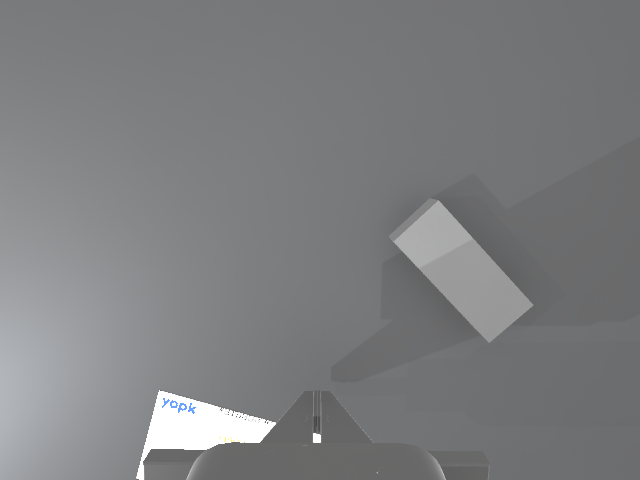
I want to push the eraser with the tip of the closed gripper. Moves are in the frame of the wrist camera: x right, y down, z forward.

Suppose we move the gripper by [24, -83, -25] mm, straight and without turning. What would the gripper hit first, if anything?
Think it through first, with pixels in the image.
Path of the gripper's tip: [317, 398] to [390, 177]
Height above the table: 8 mm to 19 mm
Nothing is in the way.
Answer: Nothing
